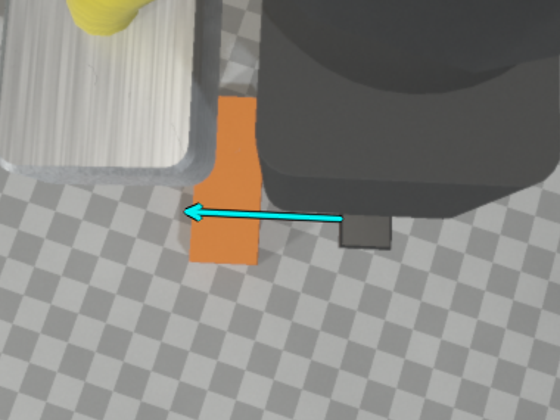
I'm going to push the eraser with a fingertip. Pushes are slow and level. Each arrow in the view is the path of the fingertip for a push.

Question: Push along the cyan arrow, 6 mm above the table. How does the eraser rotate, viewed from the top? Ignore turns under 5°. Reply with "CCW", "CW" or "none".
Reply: CW

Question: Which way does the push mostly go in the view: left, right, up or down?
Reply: left

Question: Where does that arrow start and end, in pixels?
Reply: From (340, 218) to (187, 211)
